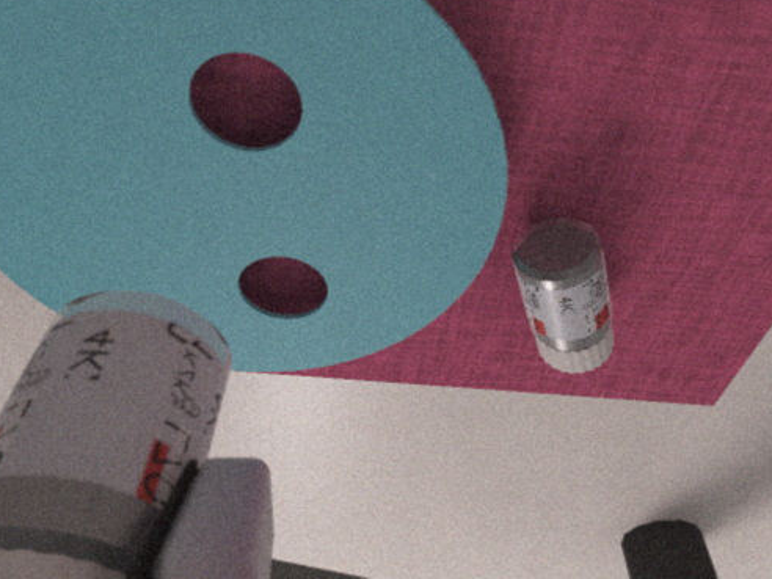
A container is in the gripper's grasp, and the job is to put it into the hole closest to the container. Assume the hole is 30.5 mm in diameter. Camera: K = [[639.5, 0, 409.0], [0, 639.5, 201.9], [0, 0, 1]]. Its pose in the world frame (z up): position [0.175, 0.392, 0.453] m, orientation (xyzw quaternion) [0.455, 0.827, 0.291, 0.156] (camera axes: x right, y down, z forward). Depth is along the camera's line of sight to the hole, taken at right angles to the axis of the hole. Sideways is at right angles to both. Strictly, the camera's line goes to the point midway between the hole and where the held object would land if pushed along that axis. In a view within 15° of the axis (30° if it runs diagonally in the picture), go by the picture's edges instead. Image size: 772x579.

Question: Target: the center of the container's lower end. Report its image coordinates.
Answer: (146, 341)

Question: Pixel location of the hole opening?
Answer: (245, 104)

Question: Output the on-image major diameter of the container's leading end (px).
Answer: 156 px

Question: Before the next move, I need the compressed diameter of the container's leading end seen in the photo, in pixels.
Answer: 91 px

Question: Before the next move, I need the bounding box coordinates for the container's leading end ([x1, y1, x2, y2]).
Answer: [68, 290, 222, 385]

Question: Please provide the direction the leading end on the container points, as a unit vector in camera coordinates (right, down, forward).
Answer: [0.00, -0.63, 0.78]

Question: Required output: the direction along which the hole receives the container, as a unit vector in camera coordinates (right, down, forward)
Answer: [-0.01, -0.62, 0.78]

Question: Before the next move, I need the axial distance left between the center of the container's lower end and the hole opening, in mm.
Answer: 82.8 mm

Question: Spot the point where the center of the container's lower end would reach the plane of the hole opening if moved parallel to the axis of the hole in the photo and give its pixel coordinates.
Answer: (244, 95)

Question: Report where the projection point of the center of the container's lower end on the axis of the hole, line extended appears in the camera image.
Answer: (151, 351)

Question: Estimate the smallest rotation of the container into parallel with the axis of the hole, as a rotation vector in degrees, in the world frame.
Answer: [0, 0, 0]

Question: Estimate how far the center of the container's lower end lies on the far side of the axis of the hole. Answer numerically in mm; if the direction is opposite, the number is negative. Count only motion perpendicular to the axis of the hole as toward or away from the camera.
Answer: -2.4

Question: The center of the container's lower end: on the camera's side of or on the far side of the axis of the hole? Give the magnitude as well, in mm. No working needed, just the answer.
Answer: camera's side, 2.4 mm

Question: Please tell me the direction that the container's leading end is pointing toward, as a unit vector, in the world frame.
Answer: [-0.01, 0.00, -1.00]

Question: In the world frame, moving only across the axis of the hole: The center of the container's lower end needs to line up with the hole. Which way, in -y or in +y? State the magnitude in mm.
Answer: +y, 1.5 mm

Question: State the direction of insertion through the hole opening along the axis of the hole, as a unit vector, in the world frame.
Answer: [0.00, 0.00, -1.00]

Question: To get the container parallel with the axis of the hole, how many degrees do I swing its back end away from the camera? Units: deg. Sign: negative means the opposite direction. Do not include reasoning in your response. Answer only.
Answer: 0

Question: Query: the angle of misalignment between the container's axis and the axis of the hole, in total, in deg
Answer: 0 deg
